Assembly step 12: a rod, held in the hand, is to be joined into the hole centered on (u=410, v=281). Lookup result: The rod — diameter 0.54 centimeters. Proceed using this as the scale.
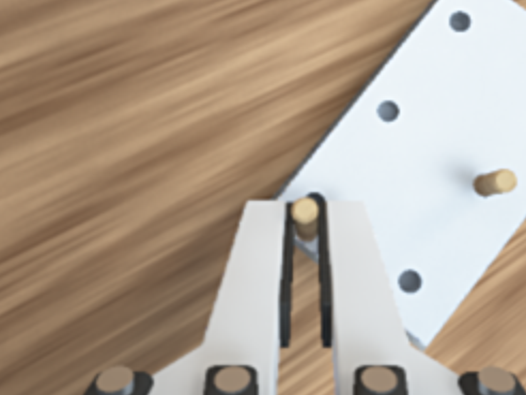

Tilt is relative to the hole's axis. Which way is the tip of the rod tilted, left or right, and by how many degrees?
Left, 3 degrees
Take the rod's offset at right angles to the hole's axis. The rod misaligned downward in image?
No
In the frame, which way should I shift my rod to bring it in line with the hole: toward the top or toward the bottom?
bottom
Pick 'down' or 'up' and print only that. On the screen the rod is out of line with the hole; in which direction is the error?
up
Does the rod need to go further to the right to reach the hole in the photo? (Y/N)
Y
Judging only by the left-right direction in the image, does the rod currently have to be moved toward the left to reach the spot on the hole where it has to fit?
No
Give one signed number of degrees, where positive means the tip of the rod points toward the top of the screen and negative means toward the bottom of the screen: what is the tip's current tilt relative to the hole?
-11
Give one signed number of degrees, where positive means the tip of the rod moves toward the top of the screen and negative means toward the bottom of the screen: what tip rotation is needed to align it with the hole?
11
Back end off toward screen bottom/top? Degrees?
Toward screen top, 11°
